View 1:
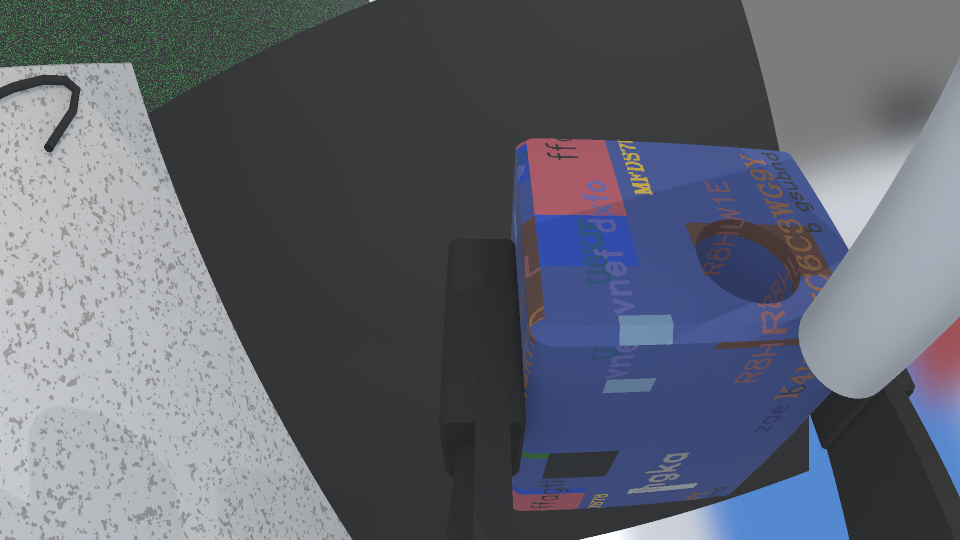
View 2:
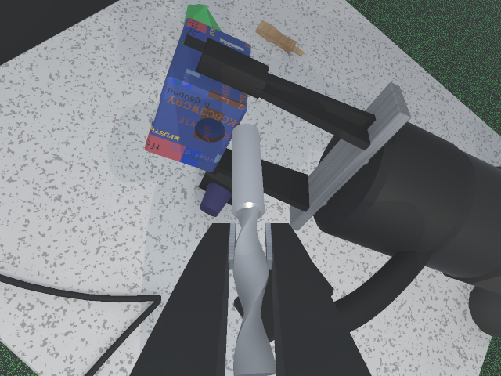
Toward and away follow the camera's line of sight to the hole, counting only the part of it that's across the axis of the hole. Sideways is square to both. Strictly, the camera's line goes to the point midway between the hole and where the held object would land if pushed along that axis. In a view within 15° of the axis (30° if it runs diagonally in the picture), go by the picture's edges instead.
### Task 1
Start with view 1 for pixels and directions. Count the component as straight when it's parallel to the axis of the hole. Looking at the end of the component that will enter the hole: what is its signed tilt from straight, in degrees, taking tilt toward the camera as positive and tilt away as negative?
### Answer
-5.3°

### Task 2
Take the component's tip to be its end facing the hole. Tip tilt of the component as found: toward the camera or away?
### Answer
As found, the tip is tilted 5.3° away from the camera.

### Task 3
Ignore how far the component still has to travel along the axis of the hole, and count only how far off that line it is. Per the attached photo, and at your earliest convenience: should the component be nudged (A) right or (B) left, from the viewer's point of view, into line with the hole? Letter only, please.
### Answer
B

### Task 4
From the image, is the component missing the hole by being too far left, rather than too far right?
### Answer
No

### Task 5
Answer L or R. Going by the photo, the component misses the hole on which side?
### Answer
R

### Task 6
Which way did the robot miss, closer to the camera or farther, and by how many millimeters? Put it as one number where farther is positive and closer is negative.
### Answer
-4.8 mm

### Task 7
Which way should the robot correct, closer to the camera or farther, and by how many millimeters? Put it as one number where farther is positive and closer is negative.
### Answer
+4.8 mm

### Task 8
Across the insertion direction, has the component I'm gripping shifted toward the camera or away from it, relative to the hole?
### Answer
It has shifted toward the camera.
